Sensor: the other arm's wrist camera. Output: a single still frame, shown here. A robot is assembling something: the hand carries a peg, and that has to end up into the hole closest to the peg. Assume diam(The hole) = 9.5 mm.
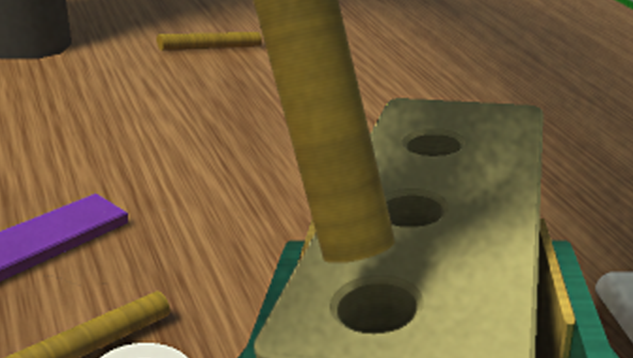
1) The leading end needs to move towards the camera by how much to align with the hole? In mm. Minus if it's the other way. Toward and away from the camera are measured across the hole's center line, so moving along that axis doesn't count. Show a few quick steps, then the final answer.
Leading end at (359, 249), hole at (376, 302)
Gap along the axis ≈ 7.0 mm
Pushed straight in, it lands at (363, 298)
Its miss has a component of 5.4 px farther from the camera
Scale that way ≈ 5.3 px/mm
Offset = 5.4 / 5.3 = 1.0 mm
Answer: 1.0
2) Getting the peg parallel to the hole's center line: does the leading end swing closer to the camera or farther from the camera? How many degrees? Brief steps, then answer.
If it were straight, the peg would be seen about 56° from end-on
It's seen about 74° from end-on
Its tail end leans 74 - 56 = 18° farther from the camera, so its leading end points closer to the camera
Answer: farther, 18°
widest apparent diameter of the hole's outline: 81 px
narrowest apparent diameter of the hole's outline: 51 px
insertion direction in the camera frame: [0.01, 0.83, 0.55]
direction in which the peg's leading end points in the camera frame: [0.21, 0.94, 0.28]
